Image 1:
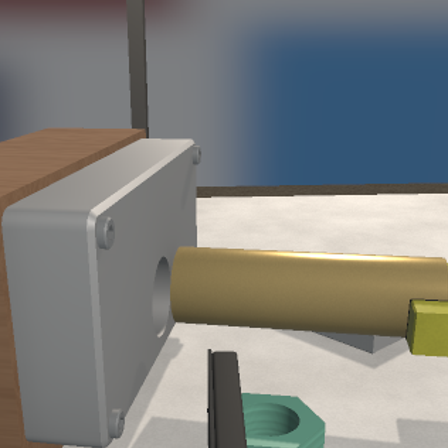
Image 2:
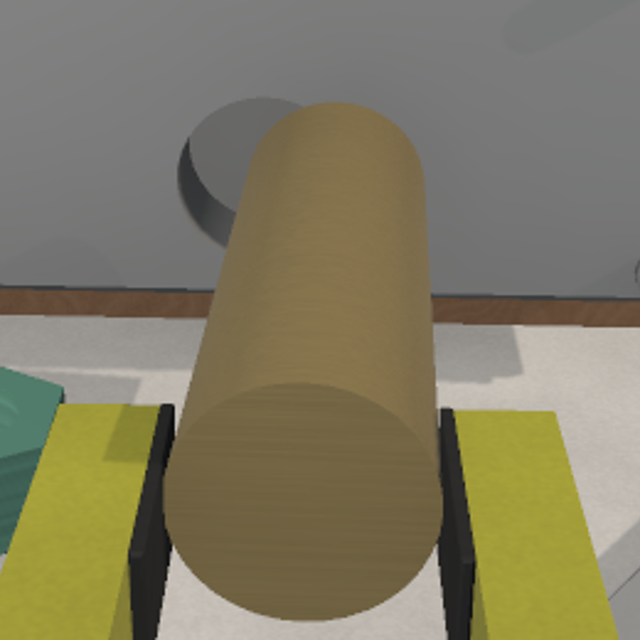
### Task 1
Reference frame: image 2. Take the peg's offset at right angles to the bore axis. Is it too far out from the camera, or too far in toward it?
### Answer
Too far in toward the camera, 1.5 mm.

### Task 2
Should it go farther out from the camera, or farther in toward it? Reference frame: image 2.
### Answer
Farther out from the camera, 1.5 mm.

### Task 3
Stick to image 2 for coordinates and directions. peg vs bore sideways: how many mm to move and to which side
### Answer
9.8 mm, left

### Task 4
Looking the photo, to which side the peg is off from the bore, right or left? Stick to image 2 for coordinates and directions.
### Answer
Right

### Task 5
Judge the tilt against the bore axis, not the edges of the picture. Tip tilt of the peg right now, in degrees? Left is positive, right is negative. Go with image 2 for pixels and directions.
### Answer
-2°
